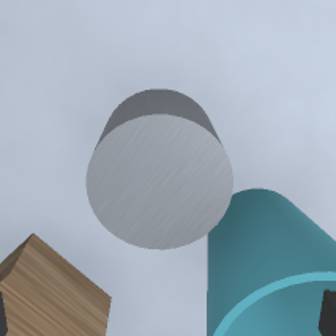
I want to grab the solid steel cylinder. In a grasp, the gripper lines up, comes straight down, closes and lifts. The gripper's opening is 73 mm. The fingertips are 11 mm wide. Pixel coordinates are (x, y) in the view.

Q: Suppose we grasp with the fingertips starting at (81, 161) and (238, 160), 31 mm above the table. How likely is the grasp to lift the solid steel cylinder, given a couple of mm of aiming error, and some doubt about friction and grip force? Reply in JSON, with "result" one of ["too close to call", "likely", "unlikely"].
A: {"result": "likely"}
